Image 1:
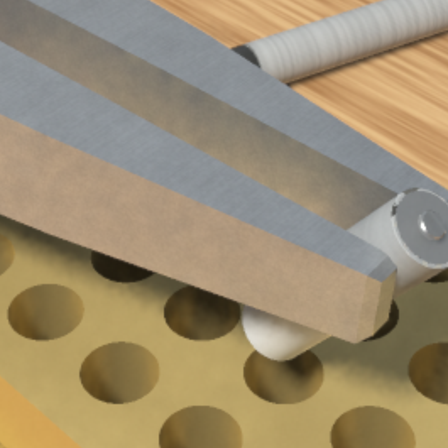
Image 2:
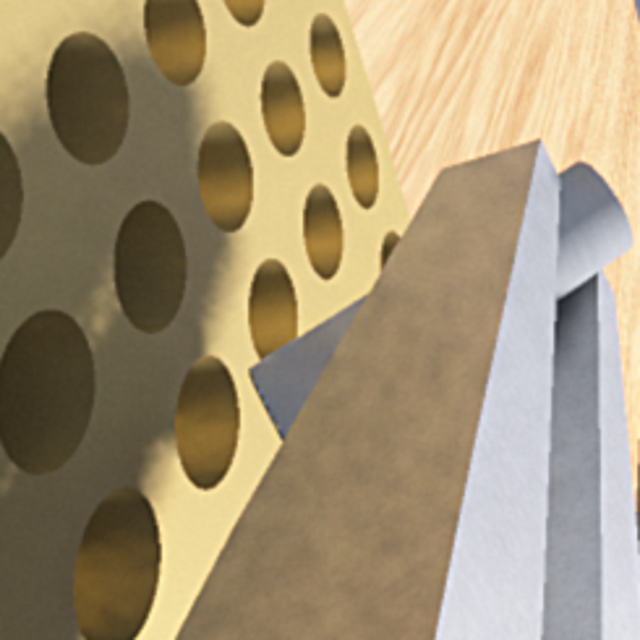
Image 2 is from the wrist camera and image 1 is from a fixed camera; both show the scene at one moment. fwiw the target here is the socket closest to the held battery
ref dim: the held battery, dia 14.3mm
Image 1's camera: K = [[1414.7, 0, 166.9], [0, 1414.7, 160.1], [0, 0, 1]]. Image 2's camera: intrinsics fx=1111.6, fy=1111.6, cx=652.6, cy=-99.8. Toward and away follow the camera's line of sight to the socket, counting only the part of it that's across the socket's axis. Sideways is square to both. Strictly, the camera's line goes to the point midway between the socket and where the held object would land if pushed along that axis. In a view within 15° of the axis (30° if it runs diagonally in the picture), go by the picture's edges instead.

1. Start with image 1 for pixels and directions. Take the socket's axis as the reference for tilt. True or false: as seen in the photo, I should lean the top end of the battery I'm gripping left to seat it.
True
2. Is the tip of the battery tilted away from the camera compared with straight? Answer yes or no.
yes
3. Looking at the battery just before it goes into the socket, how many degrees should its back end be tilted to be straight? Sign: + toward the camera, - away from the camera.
-19°
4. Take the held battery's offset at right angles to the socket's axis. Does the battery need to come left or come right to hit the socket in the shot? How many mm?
Right, 2 mm
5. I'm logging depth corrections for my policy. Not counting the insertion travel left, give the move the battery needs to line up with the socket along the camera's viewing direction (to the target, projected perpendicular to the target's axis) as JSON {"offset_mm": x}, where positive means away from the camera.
{"offset_mm": -3}
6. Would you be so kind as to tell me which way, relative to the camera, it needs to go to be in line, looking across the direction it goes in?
Toward the camera
